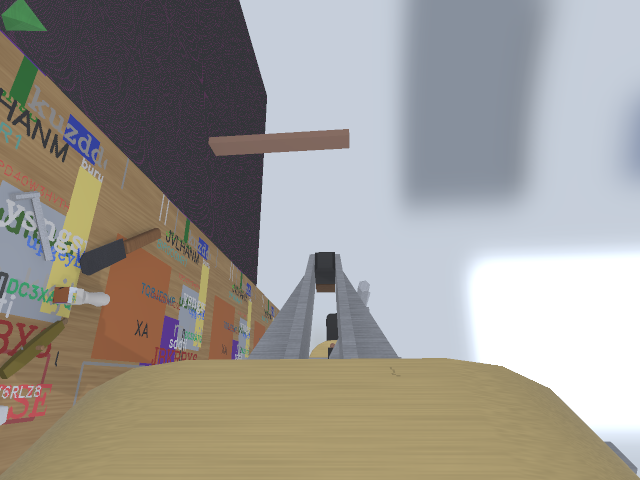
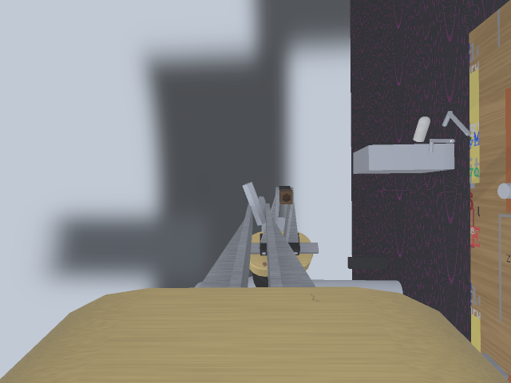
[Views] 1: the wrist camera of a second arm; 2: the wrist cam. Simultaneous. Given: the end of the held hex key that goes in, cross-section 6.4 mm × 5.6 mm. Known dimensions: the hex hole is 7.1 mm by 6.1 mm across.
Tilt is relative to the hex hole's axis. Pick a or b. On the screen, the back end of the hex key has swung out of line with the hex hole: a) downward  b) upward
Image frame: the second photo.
b
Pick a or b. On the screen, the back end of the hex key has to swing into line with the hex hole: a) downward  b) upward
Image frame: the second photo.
a
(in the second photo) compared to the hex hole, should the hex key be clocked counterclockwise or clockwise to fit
clockwise
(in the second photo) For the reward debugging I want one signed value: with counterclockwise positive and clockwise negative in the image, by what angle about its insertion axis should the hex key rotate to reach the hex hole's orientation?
-20°
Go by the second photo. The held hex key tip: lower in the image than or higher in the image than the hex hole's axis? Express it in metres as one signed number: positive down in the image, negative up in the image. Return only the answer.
+0.0017
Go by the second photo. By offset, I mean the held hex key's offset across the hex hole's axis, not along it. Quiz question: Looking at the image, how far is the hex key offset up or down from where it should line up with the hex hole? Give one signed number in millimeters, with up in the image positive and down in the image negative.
-1.7 mm
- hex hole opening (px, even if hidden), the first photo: (325, 283)
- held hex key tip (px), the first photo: (364, 285)
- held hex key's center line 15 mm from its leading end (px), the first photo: (362, 296)
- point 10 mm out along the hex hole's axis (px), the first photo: (326, 291)
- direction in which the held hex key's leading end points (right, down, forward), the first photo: [-0.04, -0.49, -0.87]
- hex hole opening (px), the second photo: (286, 197)
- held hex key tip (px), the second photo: (261, 200)
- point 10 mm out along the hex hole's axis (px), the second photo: (287, 200)
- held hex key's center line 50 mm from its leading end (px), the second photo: (260, 214)
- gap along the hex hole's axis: 0.0003 m
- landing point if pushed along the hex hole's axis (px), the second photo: (261, 199)
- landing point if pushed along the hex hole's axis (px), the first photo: (364, 285)
